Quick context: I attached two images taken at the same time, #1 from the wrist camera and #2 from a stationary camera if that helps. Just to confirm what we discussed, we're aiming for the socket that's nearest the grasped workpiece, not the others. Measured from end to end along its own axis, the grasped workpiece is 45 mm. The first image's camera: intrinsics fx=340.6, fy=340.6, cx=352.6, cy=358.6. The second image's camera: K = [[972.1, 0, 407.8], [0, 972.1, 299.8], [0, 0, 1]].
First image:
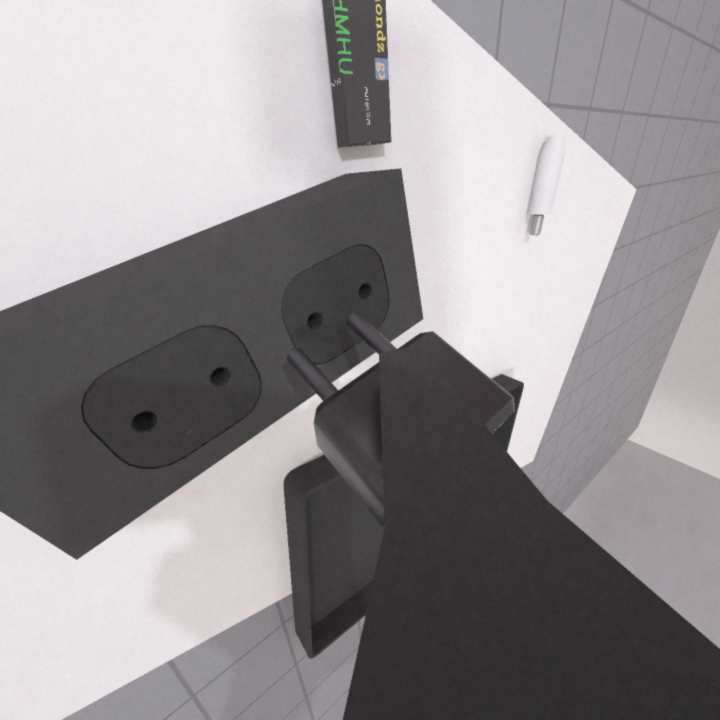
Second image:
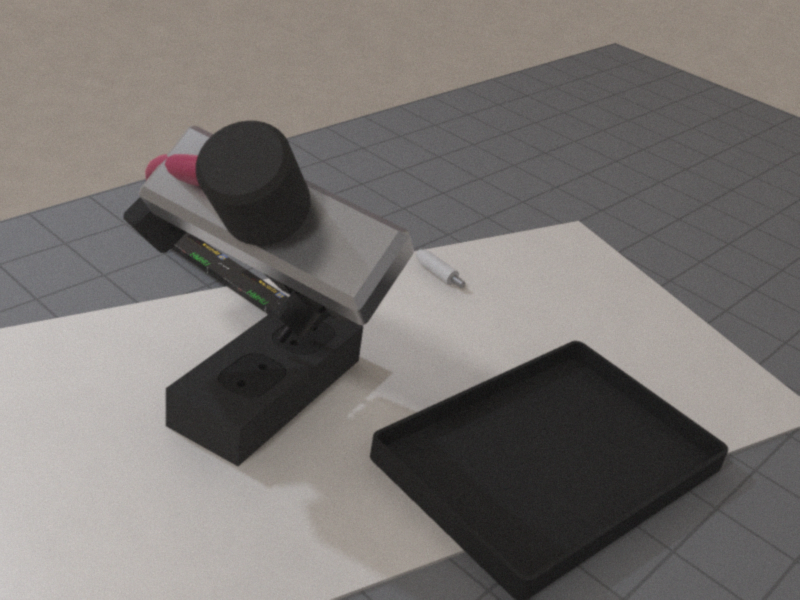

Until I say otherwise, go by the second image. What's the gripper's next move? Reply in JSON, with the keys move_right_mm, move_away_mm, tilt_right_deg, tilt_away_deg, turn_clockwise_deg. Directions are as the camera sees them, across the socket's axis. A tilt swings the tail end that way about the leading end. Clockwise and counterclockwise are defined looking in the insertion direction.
{"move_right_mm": 7.1, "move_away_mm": 10.5, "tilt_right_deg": -21, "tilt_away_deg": 15, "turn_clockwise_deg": 0}
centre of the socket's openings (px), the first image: (341, 306)
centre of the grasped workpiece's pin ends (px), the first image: (323, 334)
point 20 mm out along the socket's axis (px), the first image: (387, 323)
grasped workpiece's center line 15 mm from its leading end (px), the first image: (360, 372)
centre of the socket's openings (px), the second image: (303, 335)
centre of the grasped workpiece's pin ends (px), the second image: (291, 332)
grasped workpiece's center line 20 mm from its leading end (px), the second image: (306, 312)
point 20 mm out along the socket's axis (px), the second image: (306, 307)
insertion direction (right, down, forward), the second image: [-0.14, 0.82, 0.56]
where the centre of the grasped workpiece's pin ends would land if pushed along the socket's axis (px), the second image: (290, 344)
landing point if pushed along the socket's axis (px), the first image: (306, 325)
